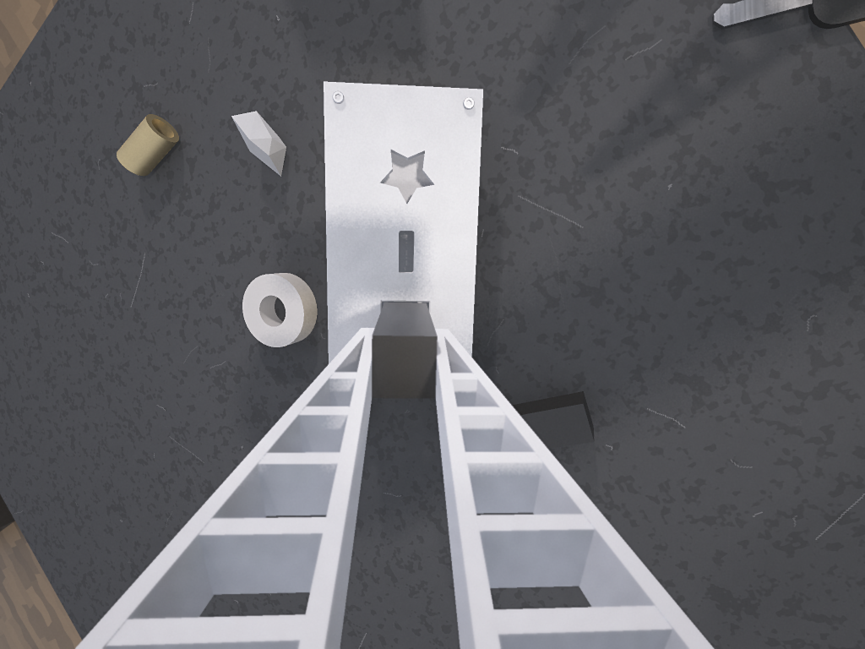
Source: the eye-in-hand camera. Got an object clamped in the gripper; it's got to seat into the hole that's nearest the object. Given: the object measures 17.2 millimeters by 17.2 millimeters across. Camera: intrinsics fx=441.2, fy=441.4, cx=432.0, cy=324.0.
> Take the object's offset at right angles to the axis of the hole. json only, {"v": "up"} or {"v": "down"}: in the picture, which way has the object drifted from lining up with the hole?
{"v": "up"}

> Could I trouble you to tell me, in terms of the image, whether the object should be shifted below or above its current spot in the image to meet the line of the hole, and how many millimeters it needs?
Below, 1.1 mm

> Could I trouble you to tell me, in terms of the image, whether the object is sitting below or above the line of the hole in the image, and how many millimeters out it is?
Above, 1.1 mm
